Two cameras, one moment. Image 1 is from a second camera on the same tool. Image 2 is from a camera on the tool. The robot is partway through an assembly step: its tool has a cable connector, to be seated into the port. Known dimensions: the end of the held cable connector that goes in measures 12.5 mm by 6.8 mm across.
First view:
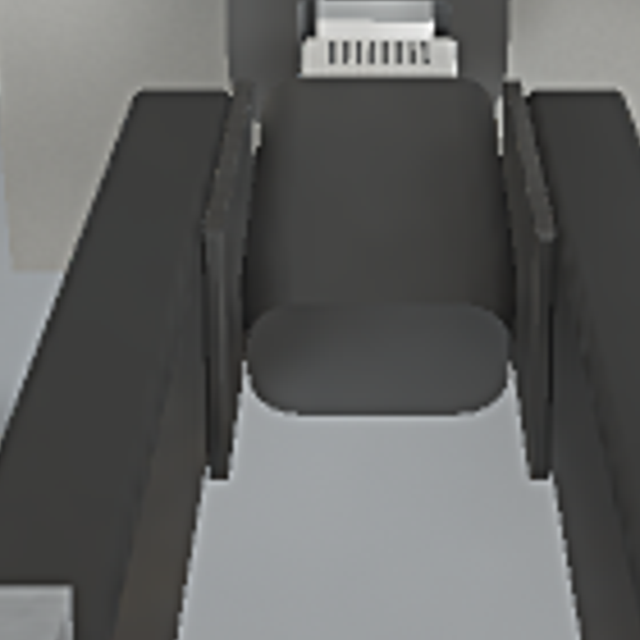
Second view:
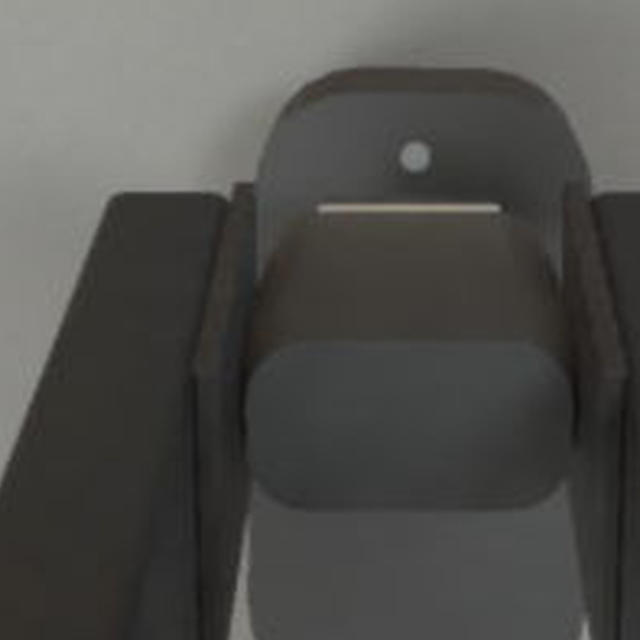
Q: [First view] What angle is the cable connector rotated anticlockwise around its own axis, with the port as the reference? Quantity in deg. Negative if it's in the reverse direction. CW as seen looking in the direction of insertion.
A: 1
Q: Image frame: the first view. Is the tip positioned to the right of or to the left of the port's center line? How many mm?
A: 0 mm
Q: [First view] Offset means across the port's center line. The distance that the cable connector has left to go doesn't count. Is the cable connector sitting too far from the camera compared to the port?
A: Yes
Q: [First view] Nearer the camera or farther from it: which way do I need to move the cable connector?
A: Nearer the camera.
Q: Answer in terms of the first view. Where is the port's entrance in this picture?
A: (375, 36)
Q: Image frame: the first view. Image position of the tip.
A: (378, 73)
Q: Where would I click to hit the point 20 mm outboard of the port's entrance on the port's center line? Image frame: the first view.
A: (374, 176)
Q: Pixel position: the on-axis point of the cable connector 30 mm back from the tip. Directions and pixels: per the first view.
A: (378, 319)
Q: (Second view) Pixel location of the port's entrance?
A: (413, 246)
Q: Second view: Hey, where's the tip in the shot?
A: (409, 253)
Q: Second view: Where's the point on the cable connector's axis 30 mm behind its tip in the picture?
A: (409, 401)
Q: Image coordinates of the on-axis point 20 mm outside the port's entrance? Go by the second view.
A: (414, 330)
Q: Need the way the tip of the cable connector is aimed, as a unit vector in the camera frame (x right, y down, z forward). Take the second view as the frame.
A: [0.00, -0.04, 1.00]
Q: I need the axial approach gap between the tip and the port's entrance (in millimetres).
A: 5 mm
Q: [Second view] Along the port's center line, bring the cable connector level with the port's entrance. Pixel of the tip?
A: (409, 236)
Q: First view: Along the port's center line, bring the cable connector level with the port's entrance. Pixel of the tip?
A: (378, 44)
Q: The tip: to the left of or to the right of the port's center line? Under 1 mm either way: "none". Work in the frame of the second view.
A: none
